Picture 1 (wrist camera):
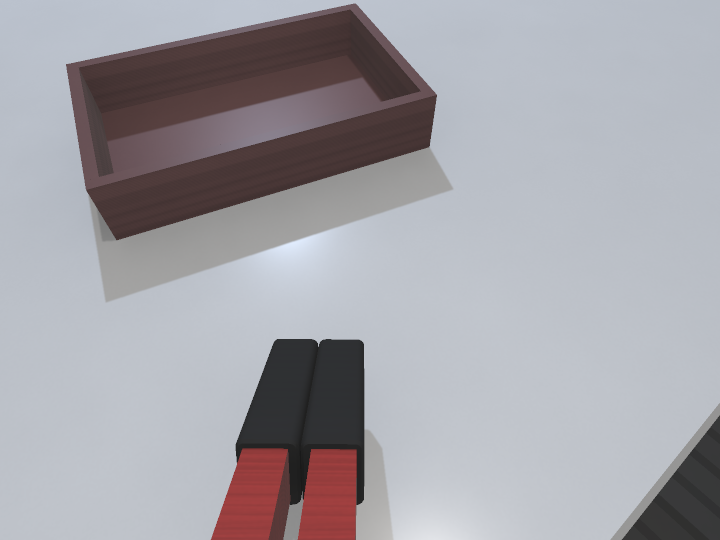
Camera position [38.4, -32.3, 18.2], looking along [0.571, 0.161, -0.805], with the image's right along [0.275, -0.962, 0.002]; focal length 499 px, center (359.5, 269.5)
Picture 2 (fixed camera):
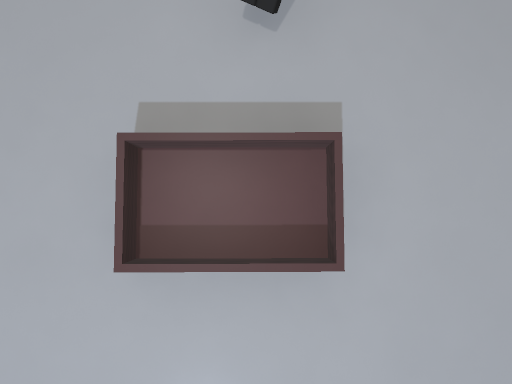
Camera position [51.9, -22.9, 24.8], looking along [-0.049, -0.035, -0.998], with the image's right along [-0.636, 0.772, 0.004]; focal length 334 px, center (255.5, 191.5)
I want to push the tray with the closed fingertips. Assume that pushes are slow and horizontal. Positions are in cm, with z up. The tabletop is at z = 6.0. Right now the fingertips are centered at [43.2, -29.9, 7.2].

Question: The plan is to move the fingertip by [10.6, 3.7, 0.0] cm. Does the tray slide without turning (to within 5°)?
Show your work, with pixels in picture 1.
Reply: The push goes from [319, 363] to [317, 89].
In picture 1, it goes mostly up.
The center of mass is at [253, 115]. Projected to the push's height, it's at [250, 103].
The push's line passes right of the center of mass.
Pushing up, right of the center of mass, turns it counterclockwise.
Answer: No
